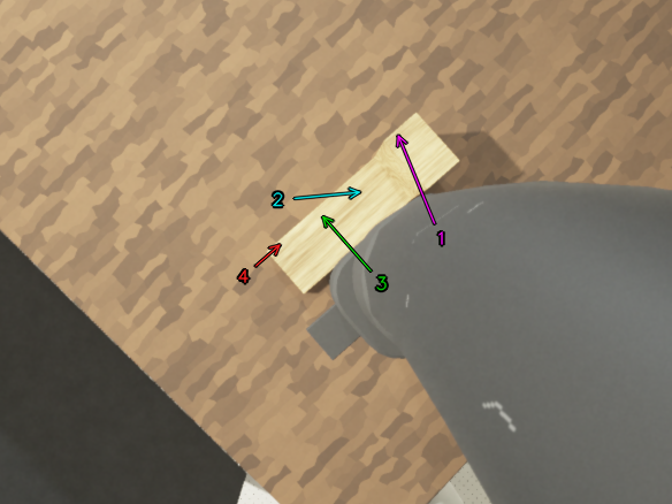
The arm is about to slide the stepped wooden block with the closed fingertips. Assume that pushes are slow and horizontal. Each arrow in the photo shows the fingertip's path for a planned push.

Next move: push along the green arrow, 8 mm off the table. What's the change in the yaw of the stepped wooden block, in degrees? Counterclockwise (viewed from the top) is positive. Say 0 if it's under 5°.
-34
